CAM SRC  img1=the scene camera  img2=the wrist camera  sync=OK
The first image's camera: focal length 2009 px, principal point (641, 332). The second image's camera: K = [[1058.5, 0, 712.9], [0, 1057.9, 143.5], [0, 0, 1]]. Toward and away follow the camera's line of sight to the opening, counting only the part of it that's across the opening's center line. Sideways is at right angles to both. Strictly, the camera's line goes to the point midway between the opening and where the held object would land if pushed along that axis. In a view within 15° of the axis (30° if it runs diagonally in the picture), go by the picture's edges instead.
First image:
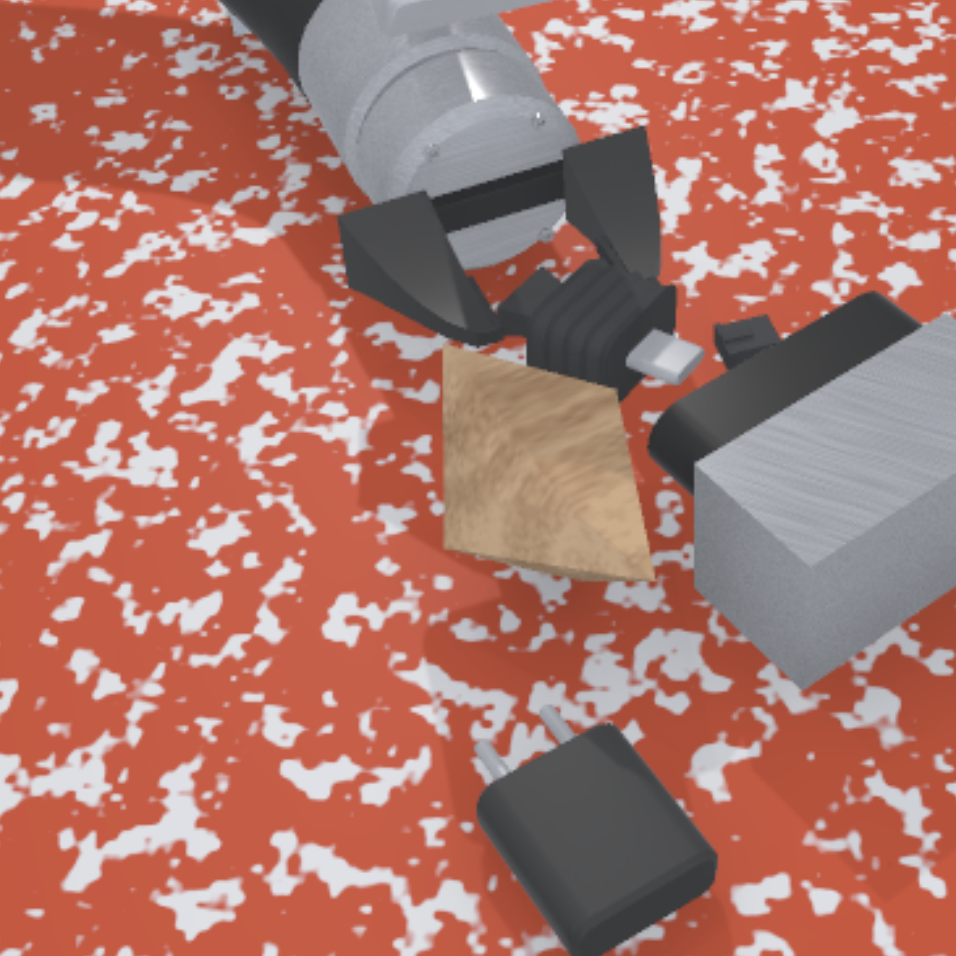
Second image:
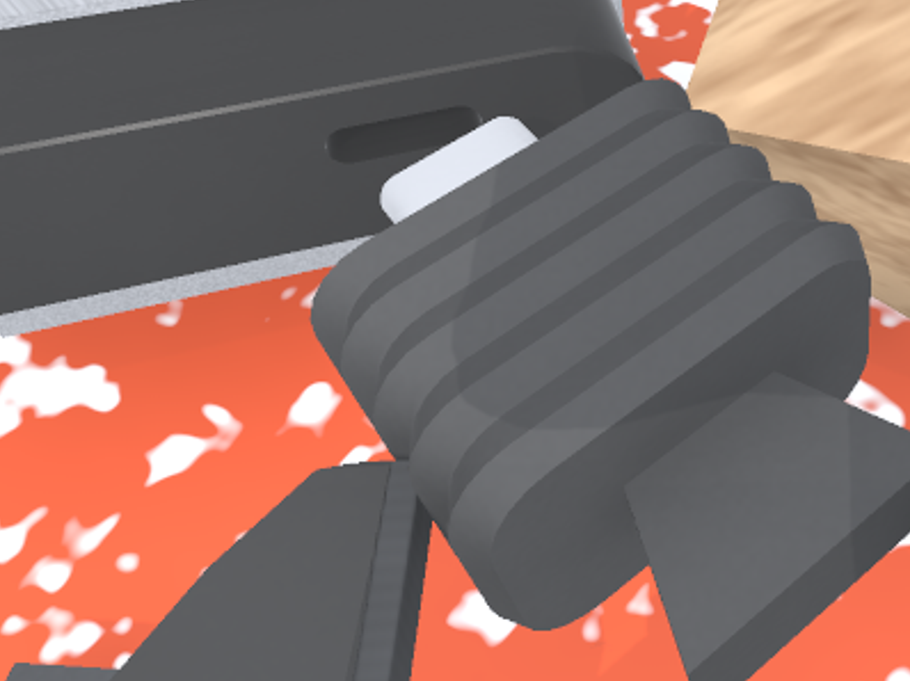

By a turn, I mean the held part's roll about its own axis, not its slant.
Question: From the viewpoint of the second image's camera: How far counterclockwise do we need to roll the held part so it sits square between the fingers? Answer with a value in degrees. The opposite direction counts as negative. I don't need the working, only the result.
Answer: -6

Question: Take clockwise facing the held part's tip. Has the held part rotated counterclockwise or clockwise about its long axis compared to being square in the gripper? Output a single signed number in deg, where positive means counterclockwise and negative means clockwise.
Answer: -6

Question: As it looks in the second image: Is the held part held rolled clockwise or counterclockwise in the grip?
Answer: Counterclockwise

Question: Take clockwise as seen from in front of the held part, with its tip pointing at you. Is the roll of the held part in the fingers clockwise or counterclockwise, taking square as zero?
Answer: Clockwise
